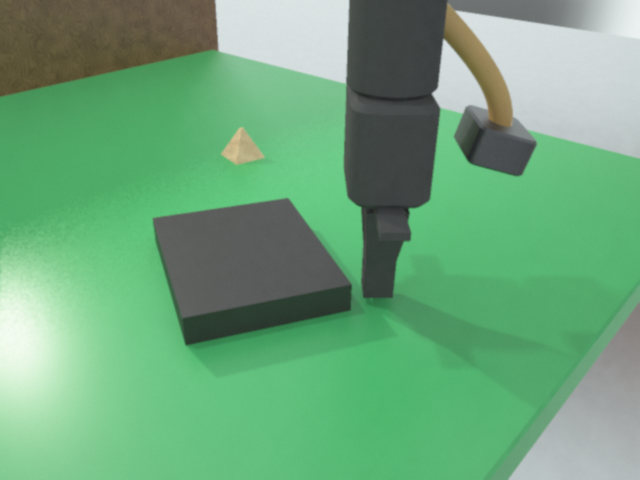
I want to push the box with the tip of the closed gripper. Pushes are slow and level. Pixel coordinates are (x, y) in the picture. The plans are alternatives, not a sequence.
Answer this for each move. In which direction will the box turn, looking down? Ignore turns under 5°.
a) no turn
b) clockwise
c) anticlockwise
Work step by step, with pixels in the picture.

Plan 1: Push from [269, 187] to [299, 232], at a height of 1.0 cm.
Center of mass: [244, 260]
Looking along the push, its line passes 4.9 cm left of the center of mass.
Pushing on the left turns it clockwise.
Answer: b

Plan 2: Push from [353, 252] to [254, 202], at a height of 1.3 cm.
Center of mass: [244, 260]
Looking along the push, its line passes 6.1 cm right of the center of mass.
Pushing on the right turns it counterclockwise.
Answer: c

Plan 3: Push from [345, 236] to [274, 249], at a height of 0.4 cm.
Center of mass: [244, 260]
Looking along the push, its line passes 1.8 cm right of the center of mass.
Pushing on the right turns it counterclockwise.
Answer: c

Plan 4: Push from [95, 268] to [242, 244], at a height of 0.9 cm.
Center of mass: [244, 260]
Looking along the push, its line passes 2.4 cm left of the center of mass.
Pushing on the left turns it clockwise.
Answer: b

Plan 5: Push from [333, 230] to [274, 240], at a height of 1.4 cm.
Center of mass: [244, 260]
Looking along the push, its line passes 1.4 cm right of the center of mass.
Pushing on the right turns it counterclockwise.
Answer: c
